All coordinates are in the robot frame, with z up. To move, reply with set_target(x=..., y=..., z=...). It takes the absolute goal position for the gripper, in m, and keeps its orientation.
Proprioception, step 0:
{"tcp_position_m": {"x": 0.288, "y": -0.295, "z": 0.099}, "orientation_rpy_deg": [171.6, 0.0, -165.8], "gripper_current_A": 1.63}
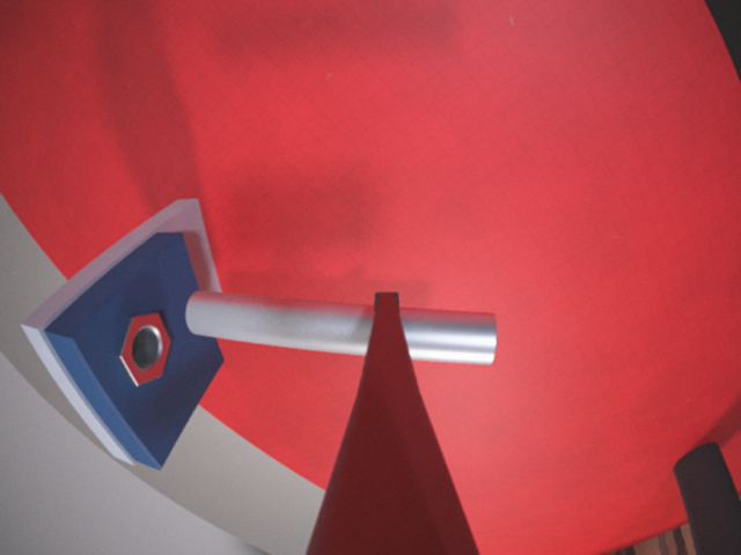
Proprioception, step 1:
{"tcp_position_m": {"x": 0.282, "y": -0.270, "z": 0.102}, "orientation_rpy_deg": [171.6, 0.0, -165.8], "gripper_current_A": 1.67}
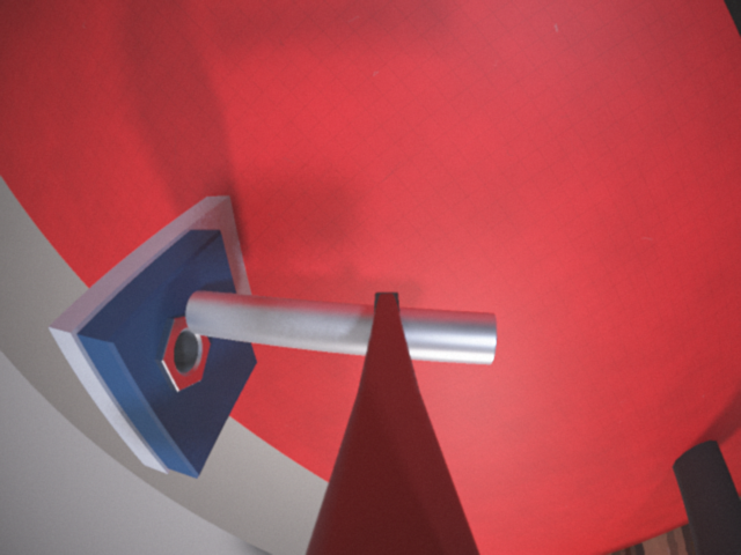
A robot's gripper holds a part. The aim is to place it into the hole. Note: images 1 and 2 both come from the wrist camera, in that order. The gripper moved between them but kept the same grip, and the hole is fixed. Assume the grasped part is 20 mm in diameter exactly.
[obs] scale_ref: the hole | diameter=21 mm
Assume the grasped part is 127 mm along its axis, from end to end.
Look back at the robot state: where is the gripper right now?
{"x": 0.282, "y": -0.270, "z": 0.102}

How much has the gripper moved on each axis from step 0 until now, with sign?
{"x": -0.006, "y": 0.025, "z": 0.003}
